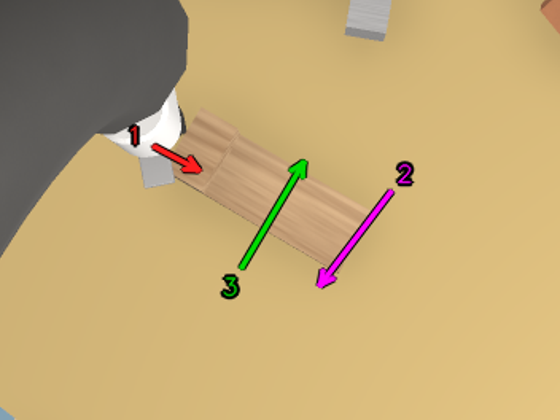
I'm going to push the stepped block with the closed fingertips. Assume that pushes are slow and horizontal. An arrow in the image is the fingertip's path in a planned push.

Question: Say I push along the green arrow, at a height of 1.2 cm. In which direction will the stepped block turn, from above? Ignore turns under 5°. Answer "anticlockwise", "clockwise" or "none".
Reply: anticlockwise
